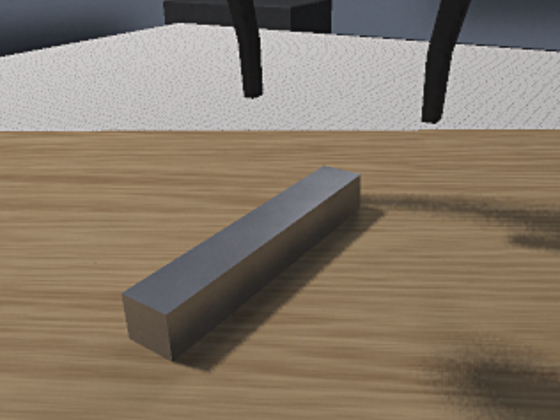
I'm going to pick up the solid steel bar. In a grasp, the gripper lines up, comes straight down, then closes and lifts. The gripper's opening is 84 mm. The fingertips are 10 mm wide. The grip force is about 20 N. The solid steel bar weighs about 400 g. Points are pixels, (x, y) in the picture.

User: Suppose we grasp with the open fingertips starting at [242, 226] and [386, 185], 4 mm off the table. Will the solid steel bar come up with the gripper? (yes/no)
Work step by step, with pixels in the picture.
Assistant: Way in: clear.
The fingers overlap it by 15 mm from their tips.
They meet a corner or a slope.
That's too steep for friction to hold.
Answer: no
